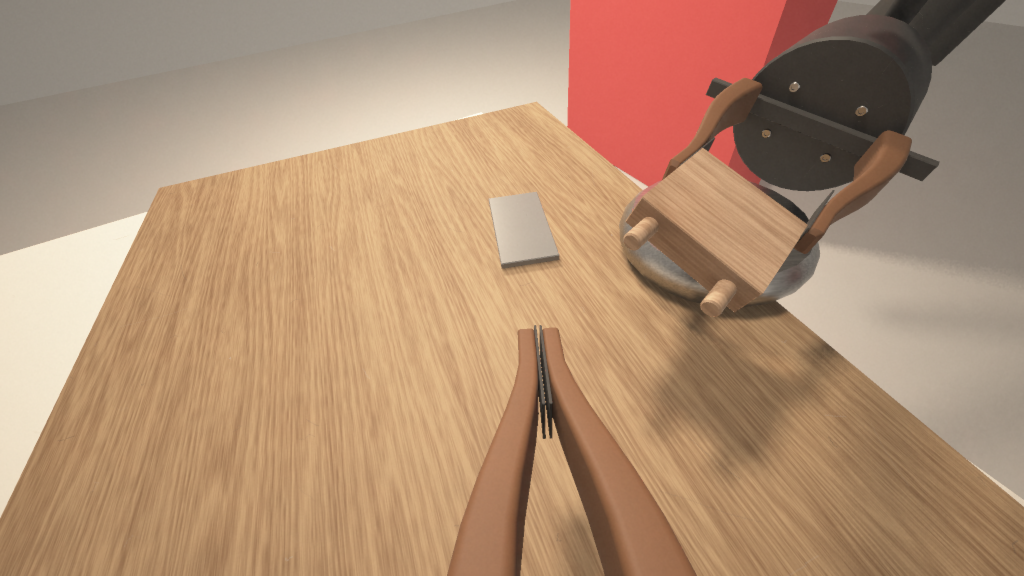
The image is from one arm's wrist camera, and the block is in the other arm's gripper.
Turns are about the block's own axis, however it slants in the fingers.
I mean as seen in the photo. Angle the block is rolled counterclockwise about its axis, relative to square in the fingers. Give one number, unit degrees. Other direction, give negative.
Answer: -12
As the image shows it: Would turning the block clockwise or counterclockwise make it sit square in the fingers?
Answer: counterclockwise
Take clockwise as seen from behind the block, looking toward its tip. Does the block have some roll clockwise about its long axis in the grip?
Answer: no
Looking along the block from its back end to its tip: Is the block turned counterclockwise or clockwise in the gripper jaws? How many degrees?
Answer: counterclockwise, 12 degrees
